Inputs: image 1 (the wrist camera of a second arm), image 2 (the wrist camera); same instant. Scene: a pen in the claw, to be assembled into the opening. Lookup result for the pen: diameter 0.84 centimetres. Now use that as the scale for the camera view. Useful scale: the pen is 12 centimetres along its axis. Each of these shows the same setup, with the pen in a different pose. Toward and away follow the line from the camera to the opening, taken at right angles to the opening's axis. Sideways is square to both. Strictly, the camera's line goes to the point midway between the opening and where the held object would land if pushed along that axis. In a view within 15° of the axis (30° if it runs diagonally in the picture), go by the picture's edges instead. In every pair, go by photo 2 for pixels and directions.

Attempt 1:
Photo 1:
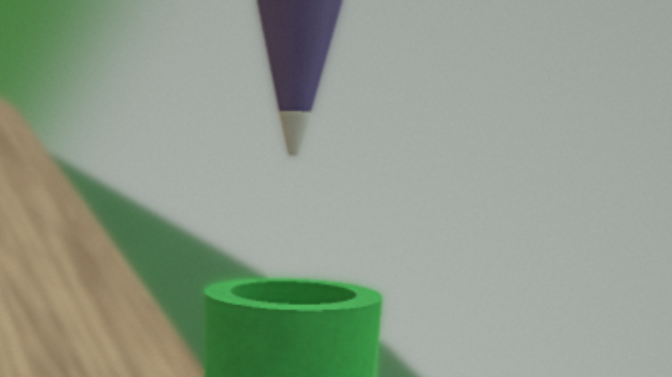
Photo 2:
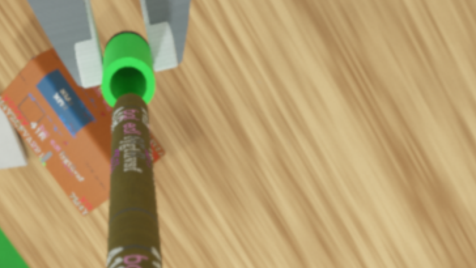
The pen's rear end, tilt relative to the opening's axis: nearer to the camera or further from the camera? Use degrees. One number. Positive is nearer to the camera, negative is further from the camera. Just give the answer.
0
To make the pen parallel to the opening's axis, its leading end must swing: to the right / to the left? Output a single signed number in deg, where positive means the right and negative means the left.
0
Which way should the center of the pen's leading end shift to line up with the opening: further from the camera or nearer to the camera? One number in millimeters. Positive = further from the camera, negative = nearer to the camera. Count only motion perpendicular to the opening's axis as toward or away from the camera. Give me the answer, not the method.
0
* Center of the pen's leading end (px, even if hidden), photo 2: (130, 95)
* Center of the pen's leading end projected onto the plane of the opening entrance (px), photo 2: (129, 83)

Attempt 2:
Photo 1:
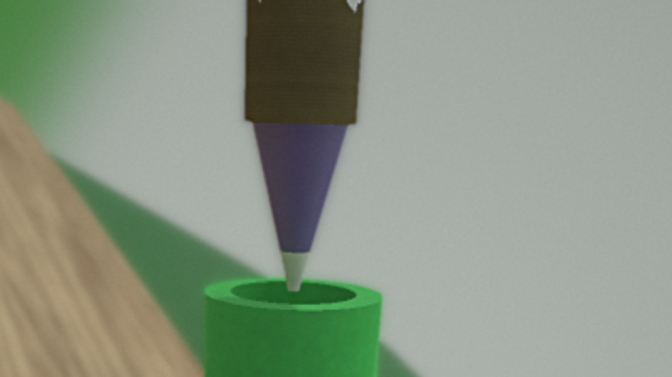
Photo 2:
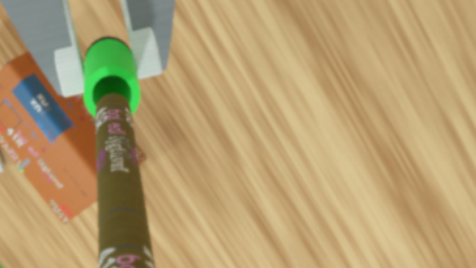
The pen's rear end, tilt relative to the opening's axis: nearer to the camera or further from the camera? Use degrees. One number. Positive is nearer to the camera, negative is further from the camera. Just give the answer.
0
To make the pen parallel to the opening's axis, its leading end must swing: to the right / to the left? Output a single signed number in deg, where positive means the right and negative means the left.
0
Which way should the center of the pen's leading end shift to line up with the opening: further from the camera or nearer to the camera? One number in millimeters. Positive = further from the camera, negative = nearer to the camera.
0
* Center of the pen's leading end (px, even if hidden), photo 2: (112, 95)
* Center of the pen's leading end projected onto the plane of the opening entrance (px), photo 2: (111, 95)

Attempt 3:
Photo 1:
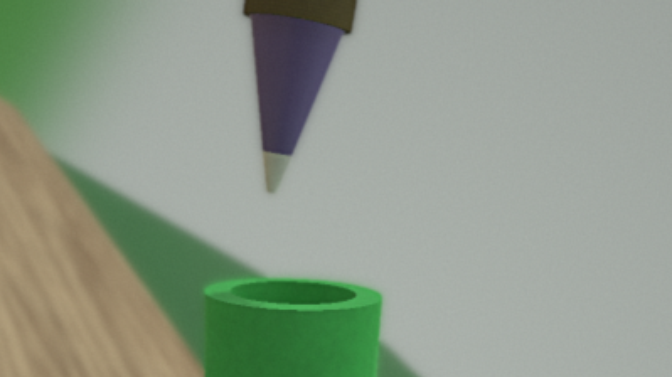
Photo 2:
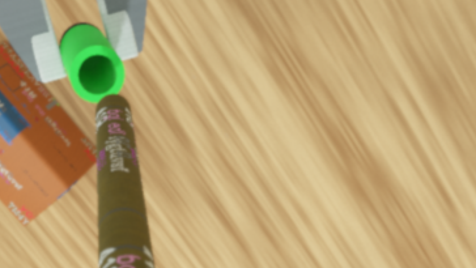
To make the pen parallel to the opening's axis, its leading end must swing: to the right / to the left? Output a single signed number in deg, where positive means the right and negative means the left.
-7
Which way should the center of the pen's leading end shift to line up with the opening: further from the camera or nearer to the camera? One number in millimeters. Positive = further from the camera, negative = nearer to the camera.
-4
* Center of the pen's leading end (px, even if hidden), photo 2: (112, 95)
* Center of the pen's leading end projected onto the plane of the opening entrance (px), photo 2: (107, 87)

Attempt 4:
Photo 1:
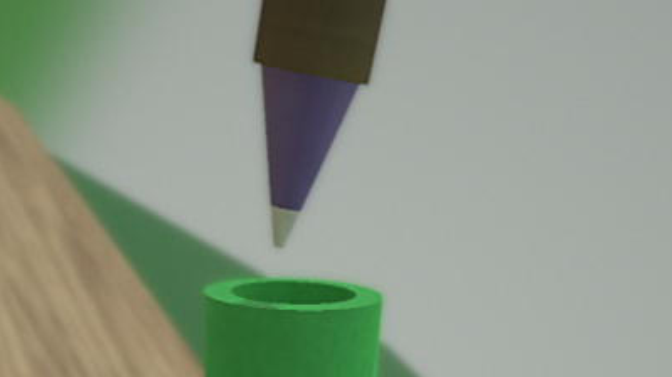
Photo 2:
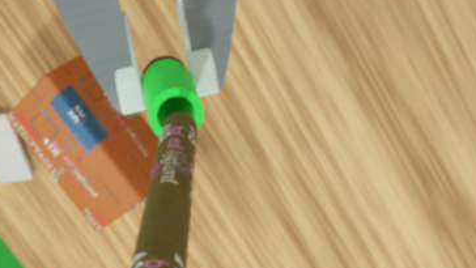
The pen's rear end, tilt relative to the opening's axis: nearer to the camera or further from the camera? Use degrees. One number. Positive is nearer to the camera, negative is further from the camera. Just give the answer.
6
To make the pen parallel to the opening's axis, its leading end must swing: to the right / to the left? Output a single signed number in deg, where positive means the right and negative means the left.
-8
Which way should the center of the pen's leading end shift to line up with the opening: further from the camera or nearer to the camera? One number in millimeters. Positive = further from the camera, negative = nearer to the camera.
1
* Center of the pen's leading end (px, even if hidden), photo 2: (182, 114)
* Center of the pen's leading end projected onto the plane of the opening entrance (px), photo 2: (180, 110)

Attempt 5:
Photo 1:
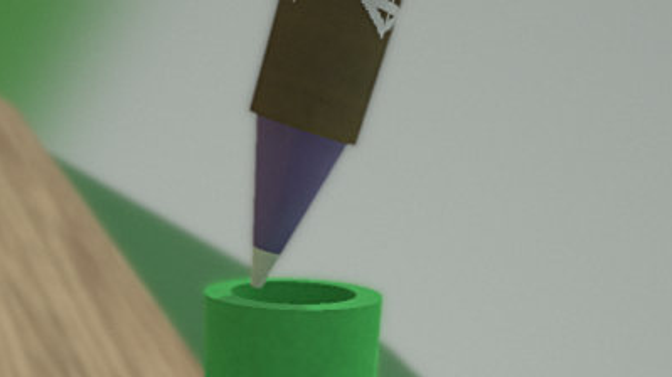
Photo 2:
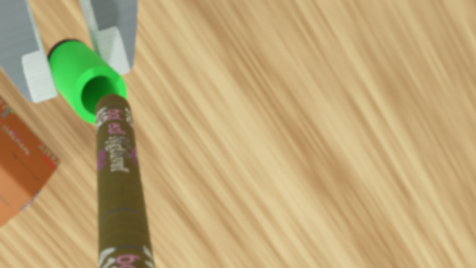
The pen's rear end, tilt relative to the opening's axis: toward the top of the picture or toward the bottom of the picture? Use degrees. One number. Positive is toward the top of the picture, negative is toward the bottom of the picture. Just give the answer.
0
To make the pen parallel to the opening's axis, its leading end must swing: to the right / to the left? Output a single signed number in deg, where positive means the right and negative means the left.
-15
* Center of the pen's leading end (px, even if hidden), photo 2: (112, 95)
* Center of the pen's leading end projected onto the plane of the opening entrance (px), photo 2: (111, 95)
